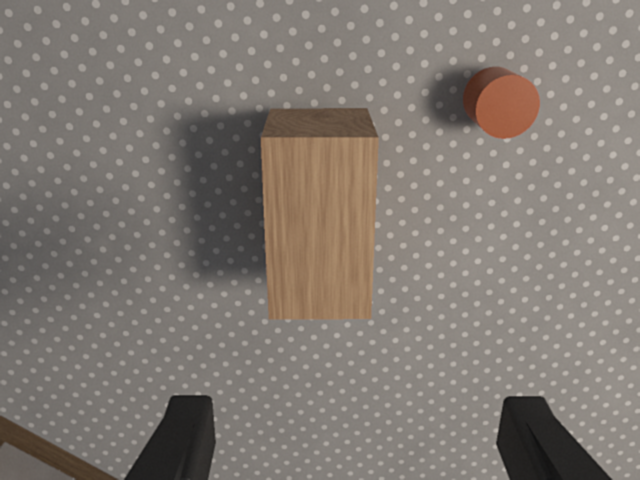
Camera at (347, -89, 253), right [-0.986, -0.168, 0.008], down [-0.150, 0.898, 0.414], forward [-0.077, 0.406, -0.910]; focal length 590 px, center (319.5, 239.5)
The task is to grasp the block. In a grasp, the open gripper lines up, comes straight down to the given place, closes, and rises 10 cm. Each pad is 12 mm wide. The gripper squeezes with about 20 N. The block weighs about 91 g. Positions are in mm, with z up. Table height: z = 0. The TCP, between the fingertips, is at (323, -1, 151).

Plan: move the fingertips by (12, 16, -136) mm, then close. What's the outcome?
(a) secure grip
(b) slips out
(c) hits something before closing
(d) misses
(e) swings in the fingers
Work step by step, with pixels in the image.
Open fingertips: (230, 230) and (373, 231)
Their height above the table: 14 mm
Way in: clear.
The fingers overlap it by 35 mm from their tips.
Width at the pads: 41 mm
Once gripped, the pads press on it head-on.
Weight: about 91 g
Center of mass: (319, 210), 13 mm horizontally from the middle of where it's gripped
The pads can hold that.
Answer: a
